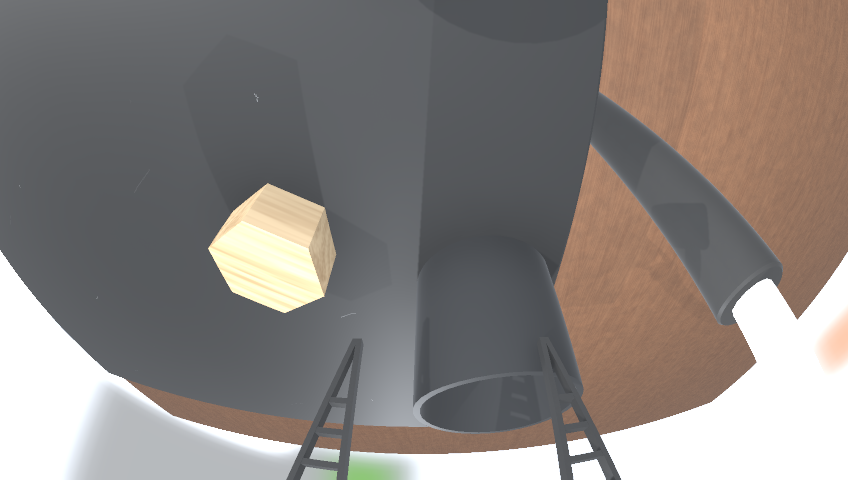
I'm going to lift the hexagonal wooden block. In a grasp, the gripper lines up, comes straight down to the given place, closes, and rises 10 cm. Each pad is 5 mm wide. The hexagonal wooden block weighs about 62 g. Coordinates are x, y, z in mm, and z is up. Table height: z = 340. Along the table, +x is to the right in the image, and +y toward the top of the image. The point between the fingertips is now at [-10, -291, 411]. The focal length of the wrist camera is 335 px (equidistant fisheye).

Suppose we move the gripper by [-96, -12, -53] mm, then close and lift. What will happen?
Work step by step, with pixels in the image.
Open fingertips: [227, 266] and [339, 269]
Their height above the table: 18 mm
Way in: clear.
The fingers overlap it by 15 mm from their tips.
Width at the pads: 59 mm
Once gripped, the pads press on it head-on.
Weight: about 62 g
Center of mass: [274, 251], 11 mm horizontally from the middle of where it's gripped
The pads can hold that.
Answer: It's held firmly, and lifts cleanly.

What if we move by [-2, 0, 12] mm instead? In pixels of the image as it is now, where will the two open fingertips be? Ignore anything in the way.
[353, 366] and [538, 364]

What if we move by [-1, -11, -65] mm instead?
[378, 254] and [507, 255]

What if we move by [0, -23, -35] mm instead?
[377, 309] and [514, 309]

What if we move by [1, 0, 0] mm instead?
[365, 341] and [540, 340]
